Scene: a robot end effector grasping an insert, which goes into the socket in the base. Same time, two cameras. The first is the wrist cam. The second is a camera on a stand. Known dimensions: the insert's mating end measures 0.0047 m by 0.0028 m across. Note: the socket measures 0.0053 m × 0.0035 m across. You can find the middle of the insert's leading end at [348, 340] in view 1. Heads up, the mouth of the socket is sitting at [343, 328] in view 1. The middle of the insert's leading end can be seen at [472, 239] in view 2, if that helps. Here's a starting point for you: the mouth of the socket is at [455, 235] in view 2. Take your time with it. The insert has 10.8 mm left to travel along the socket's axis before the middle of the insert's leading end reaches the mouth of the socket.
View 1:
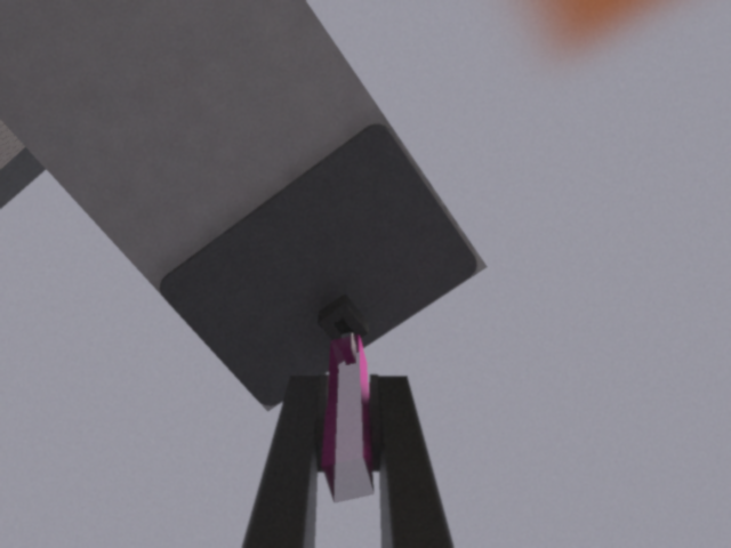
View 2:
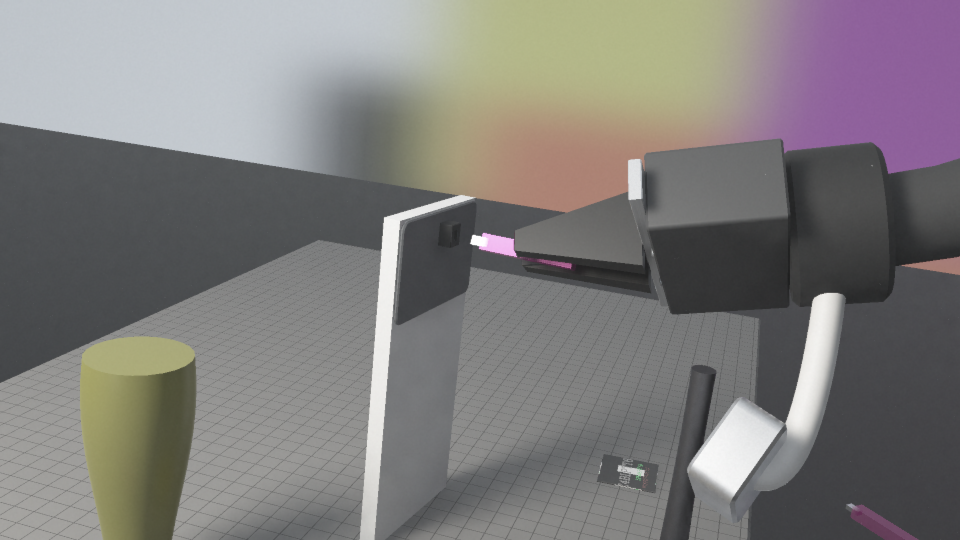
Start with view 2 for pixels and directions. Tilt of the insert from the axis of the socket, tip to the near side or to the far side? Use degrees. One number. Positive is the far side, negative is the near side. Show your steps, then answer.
Tip at [472, 239]
20 mm back along its center line: [507, 247]
If it were straight, that would be at [507, 247]
The difference has a component of 0.1 px to the far side
At about 0.72 px/mm, that's 0.1 / 0.72 = 0.1 mm
Its tail end leans asin(0.1 / 20) = 0° that way
Answer: 0
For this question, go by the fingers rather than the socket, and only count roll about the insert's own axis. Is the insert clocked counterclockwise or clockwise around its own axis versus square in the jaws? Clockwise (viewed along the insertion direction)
Counterclockwise
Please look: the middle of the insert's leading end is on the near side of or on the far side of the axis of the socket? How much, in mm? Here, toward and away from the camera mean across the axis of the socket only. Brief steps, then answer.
View 2: tip at [472, 239], socket at [455, 235]
View 1: tip at [348, 340], socket at [343, 328]
Let g be the gap along the axis, d the offset away from view 2's camera, and s the offset downward in view 2
s ≈ 0.6 mm
In view 2 it looks 9.0 mm out along the axis: 0.91 g + 0.42 d = 9.0
In view 1 it looks 1.6 mm across the axis (right is positive): -0.93 d - 0.37 s = 1.6
Solving: g = 10.8 mm, d = -2.0 mm
Answer: 2.0 mm to the near side
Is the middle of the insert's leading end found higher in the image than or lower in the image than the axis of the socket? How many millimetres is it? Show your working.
Tip at [472, 239], socket at [455, 235]
Gap along the axis ≈ 10.8 mm
Pushed straight in, it lands at [454, 236]
Its miss has a component of 1.1 px toward the bottom of the picture
Scale that way ≈ 1.89 px/mm
Offset = 1.1 / 1.89 = 0.6 mm
Answer: 0.6 mm lower
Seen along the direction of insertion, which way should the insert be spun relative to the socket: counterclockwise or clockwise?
It should be spun counterclockwise.
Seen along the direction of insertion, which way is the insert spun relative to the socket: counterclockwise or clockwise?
It's spun clockwise.
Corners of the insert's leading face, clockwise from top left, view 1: [341, 334], [351, 331], [356, 346], [346, 349]
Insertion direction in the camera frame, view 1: [-0.03, -0.33, 0.94]
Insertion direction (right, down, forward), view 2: [-0.90, -0.20, 0.39]
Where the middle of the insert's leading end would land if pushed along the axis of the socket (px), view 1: [348, 324]
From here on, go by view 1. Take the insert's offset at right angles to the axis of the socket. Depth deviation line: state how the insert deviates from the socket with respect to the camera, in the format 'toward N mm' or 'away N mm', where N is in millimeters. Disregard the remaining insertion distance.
toward 1.2 mm
